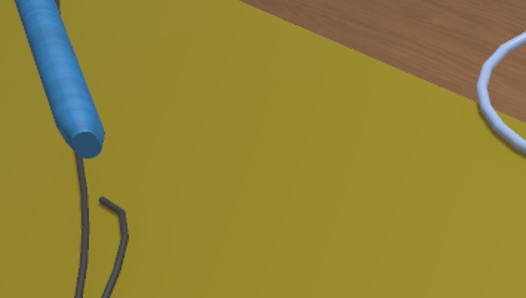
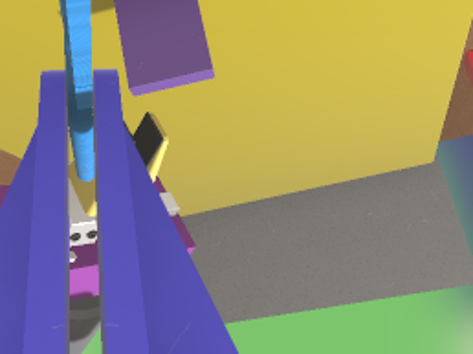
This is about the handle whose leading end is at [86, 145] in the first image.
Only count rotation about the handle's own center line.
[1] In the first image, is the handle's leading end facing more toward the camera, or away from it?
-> Toward
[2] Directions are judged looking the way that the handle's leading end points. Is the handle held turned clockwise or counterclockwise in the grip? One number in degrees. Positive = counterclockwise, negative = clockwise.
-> 8
